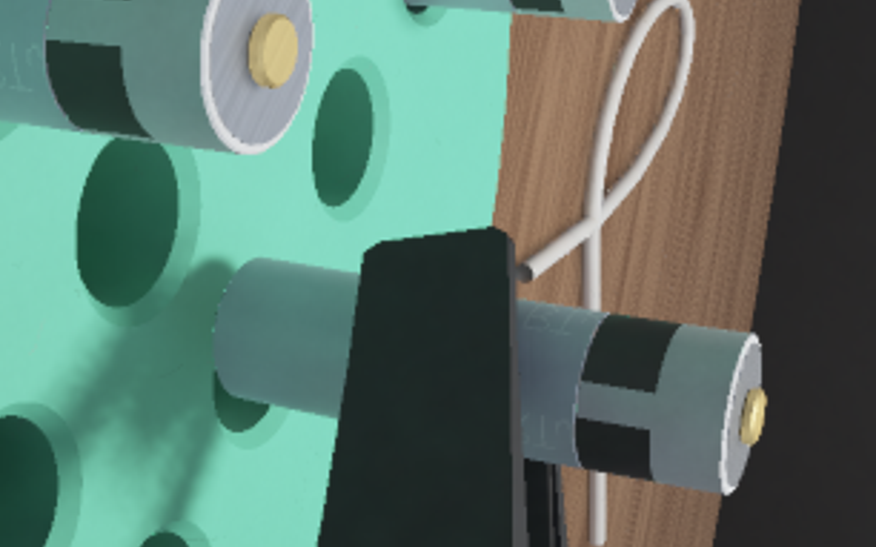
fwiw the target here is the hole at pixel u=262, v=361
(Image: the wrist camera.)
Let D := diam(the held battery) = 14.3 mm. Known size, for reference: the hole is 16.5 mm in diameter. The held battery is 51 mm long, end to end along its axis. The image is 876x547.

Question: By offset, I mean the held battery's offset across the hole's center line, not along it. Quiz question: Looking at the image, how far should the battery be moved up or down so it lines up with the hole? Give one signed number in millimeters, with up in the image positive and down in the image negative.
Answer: -3 mm
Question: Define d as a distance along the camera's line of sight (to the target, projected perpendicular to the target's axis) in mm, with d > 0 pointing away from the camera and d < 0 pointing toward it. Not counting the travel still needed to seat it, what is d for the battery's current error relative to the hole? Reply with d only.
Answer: -12
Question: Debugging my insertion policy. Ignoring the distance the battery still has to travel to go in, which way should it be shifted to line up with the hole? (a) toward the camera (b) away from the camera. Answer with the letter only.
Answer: b
